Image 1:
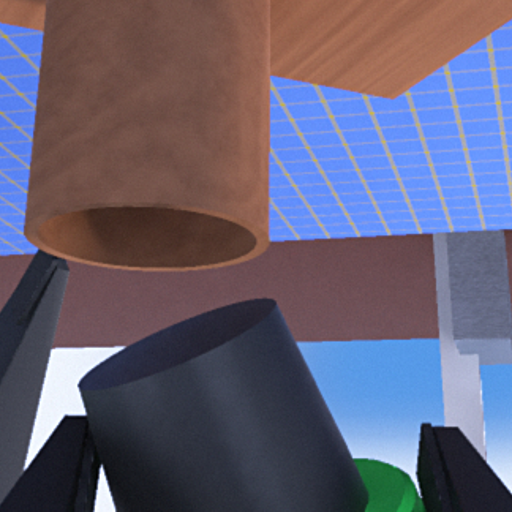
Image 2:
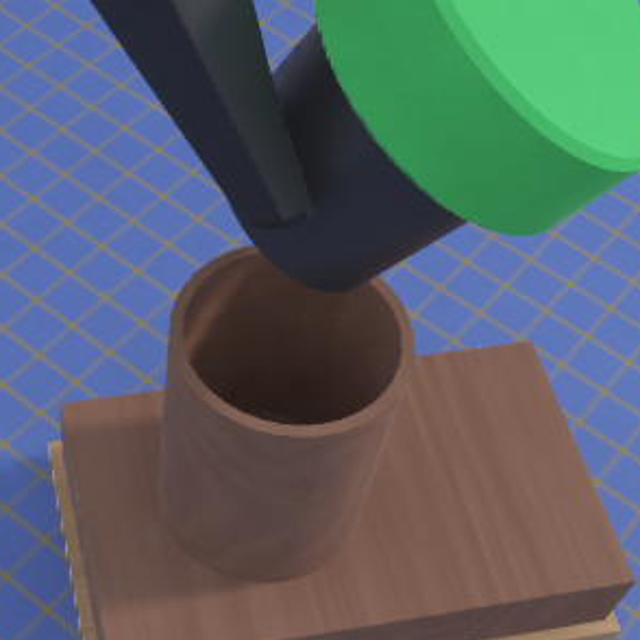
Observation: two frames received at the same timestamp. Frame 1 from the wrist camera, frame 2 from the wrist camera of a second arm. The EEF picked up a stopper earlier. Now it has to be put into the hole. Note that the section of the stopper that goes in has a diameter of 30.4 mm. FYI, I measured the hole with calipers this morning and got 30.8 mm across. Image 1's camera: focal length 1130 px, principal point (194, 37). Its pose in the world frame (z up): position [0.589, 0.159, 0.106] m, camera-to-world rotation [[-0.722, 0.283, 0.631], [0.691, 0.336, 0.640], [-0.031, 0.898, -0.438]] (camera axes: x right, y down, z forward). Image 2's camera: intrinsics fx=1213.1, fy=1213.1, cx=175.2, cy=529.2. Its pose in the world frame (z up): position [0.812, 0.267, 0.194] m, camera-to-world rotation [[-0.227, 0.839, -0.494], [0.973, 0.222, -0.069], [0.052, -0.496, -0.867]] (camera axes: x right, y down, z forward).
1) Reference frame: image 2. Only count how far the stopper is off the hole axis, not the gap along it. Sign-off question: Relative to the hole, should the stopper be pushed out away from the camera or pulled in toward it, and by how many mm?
In toward the camera, 9.5 mm

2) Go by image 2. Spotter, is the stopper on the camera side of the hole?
No

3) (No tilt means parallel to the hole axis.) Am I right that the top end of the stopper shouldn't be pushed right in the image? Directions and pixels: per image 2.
Yes
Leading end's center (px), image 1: (177, 342)
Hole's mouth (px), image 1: (147, 240)
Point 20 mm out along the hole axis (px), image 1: (139, 387)
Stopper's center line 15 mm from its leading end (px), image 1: (221, 453)
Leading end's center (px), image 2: (301, 200)
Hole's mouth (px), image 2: (292, 334)
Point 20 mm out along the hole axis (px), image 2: (314, 232)
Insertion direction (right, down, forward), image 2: [-0.05, 0.50, 0.87]
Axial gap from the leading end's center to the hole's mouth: 15.6 mm
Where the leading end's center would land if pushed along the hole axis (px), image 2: (285, 280)
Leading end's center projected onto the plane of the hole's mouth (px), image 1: (181, 223)

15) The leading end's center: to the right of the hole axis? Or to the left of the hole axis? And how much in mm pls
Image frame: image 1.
4.7 mm right

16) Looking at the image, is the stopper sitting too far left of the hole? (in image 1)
No
